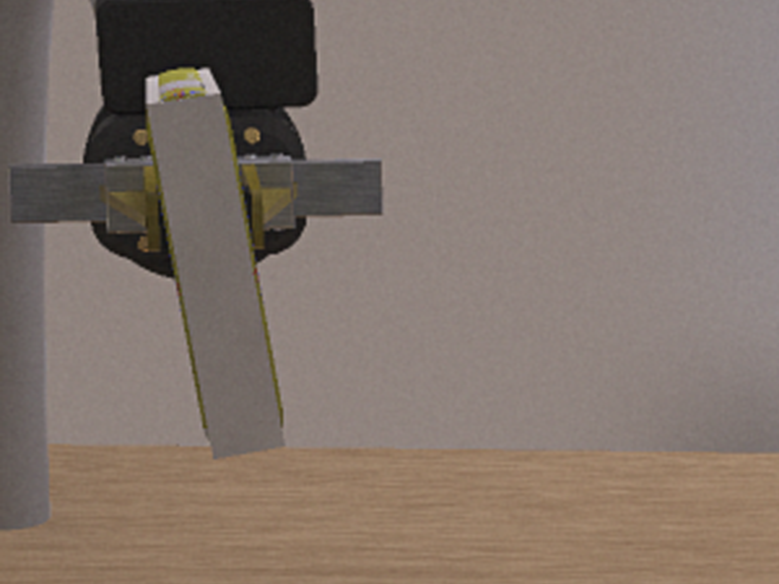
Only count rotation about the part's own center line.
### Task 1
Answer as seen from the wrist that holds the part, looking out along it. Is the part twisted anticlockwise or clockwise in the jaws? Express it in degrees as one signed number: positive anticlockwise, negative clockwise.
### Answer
-8
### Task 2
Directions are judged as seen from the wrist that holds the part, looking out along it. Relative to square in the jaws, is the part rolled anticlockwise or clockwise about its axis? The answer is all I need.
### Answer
Clockwise
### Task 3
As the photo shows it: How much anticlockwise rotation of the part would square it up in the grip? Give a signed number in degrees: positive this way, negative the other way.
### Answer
-8
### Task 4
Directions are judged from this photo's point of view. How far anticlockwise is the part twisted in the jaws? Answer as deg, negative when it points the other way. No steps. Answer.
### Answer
8
